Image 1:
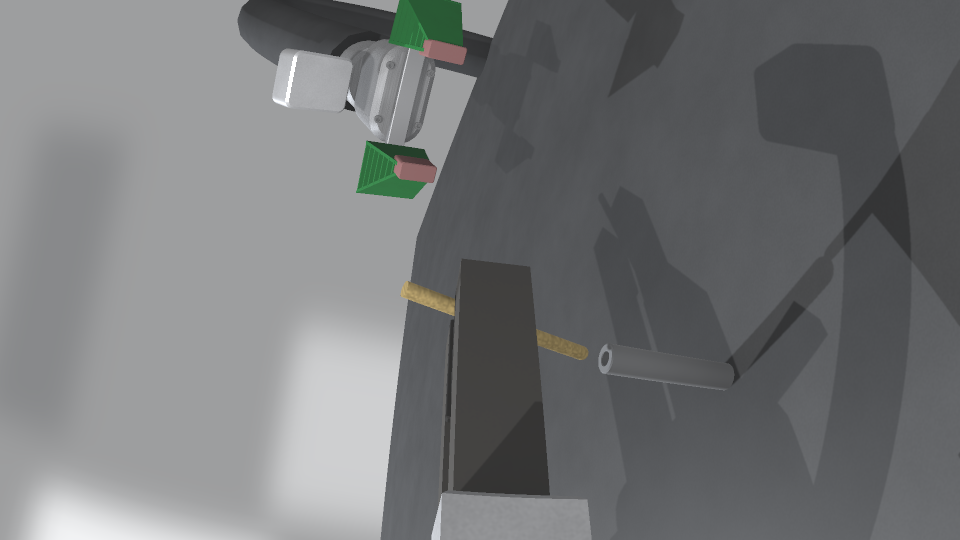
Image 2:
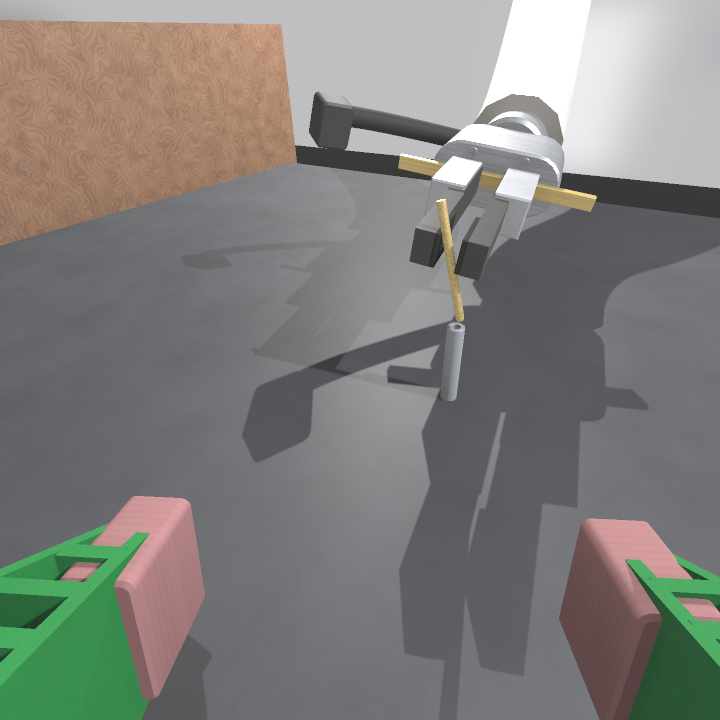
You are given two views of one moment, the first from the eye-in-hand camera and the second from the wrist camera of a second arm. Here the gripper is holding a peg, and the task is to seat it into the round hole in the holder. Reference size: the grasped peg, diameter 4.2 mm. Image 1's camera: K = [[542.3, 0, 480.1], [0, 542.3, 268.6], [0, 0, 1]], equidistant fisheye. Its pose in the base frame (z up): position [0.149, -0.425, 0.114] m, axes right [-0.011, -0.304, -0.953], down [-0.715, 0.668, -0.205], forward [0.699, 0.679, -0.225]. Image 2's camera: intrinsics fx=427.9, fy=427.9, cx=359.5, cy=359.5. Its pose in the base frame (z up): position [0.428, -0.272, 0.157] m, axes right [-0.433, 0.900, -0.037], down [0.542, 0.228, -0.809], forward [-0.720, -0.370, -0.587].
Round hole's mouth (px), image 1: (604, 358)
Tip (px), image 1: (586, 354)
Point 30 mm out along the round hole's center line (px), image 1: (509, 341)
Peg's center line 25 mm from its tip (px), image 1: (518, 330)
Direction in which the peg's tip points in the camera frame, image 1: [0.84, 0.34, 0.41]
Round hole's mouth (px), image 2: (456, 326)
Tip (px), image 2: (460, 321)
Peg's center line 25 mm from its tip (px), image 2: (452, 274)
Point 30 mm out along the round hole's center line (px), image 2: (462, 272)
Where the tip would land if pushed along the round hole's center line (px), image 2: (459, 329)
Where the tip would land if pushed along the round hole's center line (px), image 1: (600, 357)
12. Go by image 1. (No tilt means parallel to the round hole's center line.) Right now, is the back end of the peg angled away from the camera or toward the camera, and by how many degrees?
Toward the camera, 13 degrees
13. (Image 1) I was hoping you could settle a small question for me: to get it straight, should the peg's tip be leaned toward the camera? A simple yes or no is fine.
Yes
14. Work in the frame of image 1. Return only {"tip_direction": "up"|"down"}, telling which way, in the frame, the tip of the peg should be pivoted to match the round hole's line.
{"tip_direction": "up"}
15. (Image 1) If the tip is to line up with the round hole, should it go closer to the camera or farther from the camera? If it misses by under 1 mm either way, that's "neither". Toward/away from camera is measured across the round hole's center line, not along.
Closer
